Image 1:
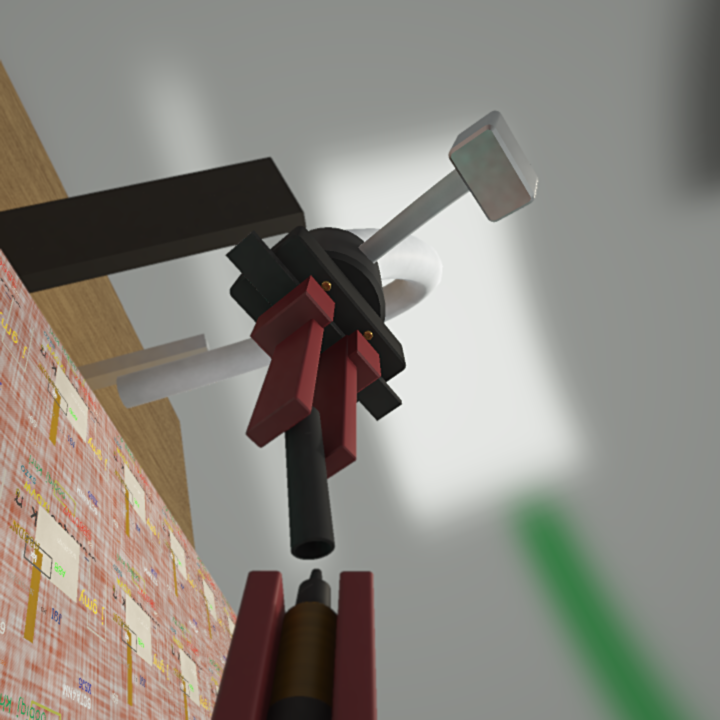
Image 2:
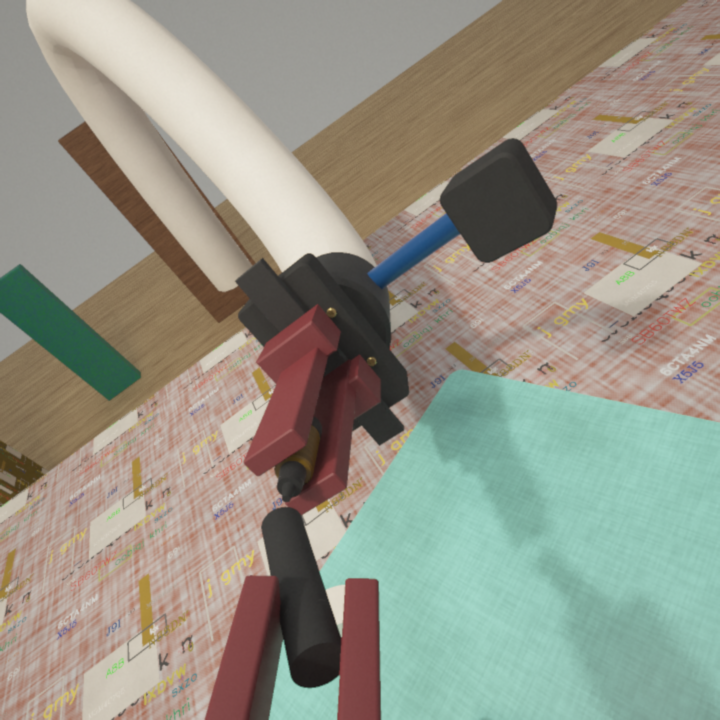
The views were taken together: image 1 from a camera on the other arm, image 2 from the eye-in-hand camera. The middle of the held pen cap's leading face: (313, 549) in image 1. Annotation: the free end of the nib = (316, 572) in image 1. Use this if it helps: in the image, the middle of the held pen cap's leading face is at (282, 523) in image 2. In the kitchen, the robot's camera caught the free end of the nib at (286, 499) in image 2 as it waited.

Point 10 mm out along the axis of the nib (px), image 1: (319, 544)
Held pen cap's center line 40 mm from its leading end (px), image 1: (303, 440)
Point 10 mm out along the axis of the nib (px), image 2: (280, 520)
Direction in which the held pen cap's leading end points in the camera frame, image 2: [-0.30, -0.33, 0.90]
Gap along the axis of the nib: 0.91 cm
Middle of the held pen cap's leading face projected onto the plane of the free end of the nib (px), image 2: (287, 504)
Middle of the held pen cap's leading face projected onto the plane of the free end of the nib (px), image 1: (310, 575)
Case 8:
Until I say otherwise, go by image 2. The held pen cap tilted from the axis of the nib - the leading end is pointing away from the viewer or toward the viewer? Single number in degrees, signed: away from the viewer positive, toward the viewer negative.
+9
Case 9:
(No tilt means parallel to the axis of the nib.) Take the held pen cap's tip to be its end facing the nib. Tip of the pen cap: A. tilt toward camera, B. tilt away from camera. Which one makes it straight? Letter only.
A
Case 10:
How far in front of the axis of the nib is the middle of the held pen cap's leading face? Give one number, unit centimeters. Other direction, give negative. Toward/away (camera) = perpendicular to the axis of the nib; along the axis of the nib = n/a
-0.21
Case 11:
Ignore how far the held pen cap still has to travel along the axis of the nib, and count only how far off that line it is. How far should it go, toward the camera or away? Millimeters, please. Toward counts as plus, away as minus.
+2.1 mm
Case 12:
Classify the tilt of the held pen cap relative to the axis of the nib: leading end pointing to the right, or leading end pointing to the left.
Left
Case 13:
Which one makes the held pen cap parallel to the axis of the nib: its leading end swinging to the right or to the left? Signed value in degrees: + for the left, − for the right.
-18
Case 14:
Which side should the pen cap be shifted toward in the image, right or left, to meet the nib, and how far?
Left, 0.7 mm
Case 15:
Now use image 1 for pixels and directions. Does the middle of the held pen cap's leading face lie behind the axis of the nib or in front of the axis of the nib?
Behind
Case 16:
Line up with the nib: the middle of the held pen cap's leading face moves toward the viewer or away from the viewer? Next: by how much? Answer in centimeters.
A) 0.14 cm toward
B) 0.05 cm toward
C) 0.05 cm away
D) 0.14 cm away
A
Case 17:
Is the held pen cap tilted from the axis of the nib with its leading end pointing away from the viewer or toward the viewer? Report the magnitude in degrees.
Away, 17°
